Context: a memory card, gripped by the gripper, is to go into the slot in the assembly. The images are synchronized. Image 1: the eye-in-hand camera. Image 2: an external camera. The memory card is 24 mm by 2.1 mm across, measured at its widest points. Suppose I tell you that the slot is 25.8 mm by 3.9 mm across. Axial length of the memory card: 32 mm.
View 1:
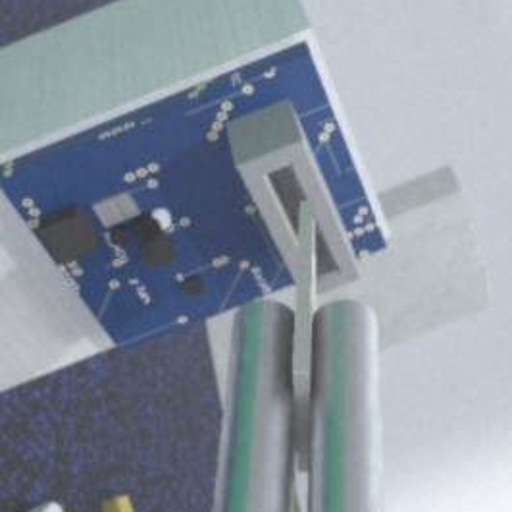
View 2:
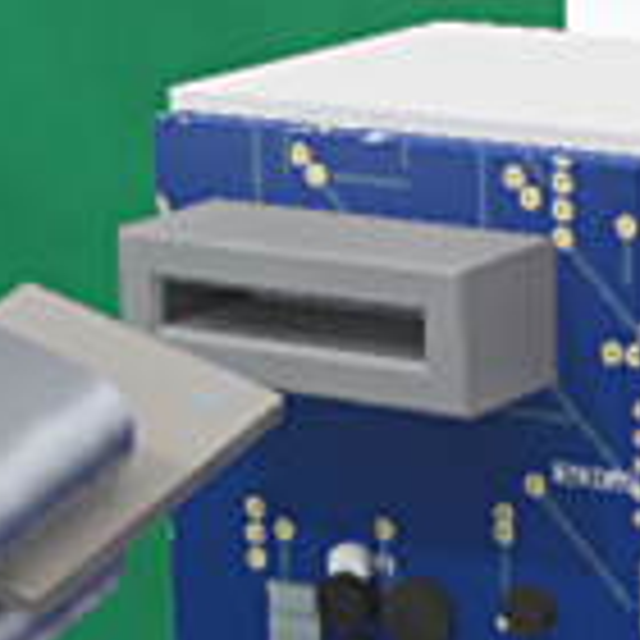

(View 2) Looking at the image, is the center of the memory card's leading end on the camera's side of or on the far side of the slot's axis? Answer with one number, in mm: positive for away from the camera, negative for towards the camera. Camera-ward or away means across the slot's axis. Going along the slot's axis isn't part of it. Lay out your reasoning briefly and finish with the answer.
View 2: leading end at x=154, y=348, slot at x=285, y=322
View 1: leading end at x=308, y=255, slot at x=303, y=227
Let g be the gap along the axis, d the offset away from view 2's camera, and s the offset downward in view 2
s ≈ -1.4 mm
In view 2 it looks 10.2 mm out along the axis: 0.62 g + 0.79 d = 10.2
In view 1 it looks 4.6 mm out along the axis: 0.64 g - 0.68 d + 0.37 s = 4.6
Solving: g = 11.8 mm, d = 3.6 mm
=> 3.6

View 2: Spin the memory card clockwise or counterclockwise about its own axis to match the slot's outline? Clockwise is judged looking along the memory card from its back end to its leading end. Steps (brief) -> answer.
Across its leading end, its midline runs from x=28, y=292 to x=284, y=406
Matched to the slot, that would run from x=31, y=332 to x=282, y=364
So it's rolled about 18° clockwise
=> Counterclockwise

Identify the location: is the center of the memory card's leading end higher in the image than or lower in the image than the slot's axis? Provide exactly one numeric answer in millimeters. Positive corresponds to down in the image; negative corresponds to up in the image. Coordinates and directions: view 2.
-1.4

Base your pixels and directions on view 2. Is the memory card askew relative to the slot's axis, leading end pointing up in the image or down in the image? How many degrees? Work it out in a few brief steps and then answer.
Leading end at x=154, y=348
10 mm back along its center line: x=79, y=405
If it were straight, that would be at x=73, y=376
The difference has a component of 29.6 px down in the image
At about 13.25 px/mm, that's 29.6 / 13.25 = 2.2 mm
Its back end leans asin(2.2 / 10) = 13° that way, so its leading end points up in the image
=> 13 deg up

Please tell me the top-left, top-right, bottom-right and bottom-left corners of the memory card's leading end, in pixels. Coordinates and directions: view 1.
x=300, y=200, x=313, y=200, x=316, y=304, x=304, y=304

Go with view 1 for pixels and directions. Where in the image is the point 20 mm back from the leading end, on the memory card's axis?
x=305, y=354

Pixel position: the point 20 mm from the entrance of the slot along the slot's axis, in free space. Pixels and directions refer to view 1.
x=326, y=305

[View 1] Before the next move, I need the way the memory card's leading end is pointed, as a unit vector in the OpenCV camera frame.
[0.00, -0.68, 0.74]

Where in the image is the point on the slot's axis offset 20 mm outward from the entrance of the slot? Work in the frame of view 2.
x=130, y=377

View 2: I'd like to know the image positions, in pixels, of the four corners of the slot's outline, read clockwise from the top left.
x=156, y=281, x=419, y=316, x=420, y=364, x=157, y=328

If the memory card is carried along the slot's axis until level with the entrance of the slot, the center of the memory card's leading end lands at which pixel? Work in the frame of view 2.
x=245, y=317

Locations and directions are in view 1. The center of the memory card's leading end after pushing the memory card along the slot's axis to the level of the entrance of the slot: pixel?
x=295, y=211
